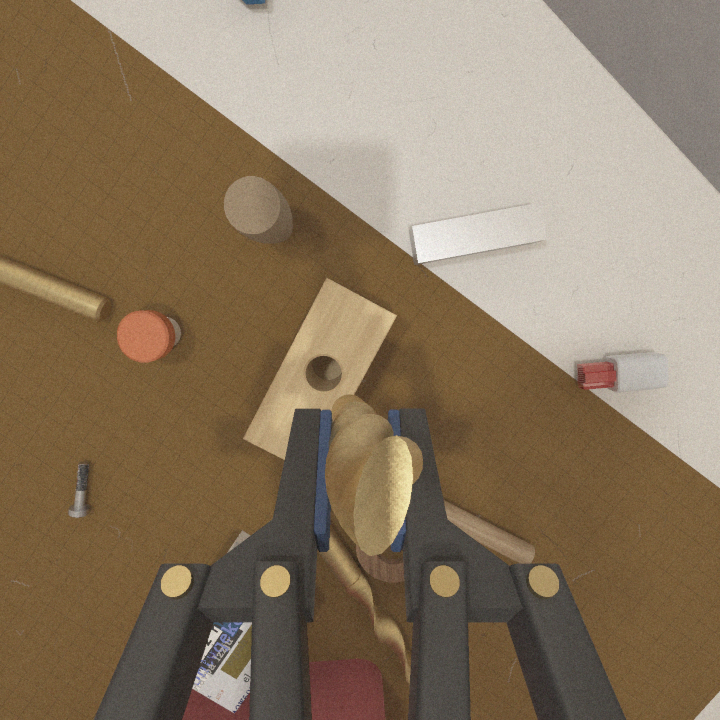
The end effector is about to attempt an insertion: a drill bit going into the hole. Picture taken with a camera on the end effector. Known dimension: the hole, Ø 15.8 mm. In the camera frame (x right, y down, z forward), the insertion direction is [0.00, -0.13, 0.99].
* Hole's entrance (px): (323, 374)
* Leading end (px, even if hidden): (349, 411)
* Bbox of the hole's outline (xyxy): [305, 356, 341, 391]
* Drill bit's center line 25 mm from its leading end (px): (351, 417)
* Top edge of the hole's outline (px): (323, 356)
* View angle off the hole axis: 10°
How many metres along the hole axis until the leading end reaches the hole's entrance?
Can't tell exactly from nearly end-on: roughly 0.0320 to 0.0540 m. A side view would help.
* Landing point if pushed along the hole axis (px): (351, 390)
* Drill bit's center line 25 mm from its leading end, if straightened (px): (347, 430)
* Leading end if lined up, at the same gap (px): (315, 391)
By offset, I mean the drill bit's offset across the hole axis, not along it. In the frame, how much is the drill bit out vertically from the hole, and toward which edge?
7.2 mm, toward the bottom edge
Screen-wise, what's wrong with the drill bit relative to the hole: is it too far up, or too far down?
It's too far down on the screen.
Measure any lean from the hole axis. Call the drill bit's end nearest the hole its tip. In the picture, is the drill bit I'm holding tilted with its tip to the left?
Yes
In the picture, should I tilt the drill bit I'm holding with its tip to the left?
No
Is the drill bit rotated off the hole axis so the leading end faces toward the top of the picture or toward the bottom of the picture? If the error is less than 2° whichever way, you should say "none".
Down
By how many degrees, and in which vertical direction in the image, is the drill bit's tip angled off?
9° down
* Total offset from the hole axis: 0.0139 m
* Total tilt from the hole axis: 10°
